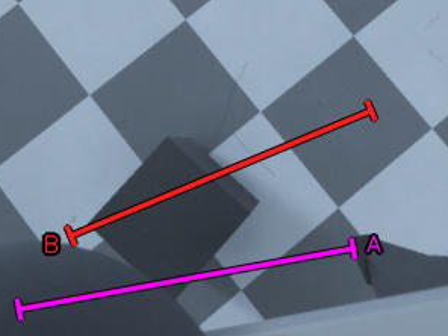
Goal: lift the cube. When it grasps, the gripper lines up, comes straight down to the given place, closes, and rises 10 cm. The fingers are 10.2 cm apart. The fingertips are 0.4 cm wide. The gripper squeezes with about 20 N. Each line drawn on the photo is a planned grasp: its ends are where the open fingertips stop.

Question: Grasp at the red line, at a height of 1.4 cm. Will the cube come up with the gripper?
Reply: Yes
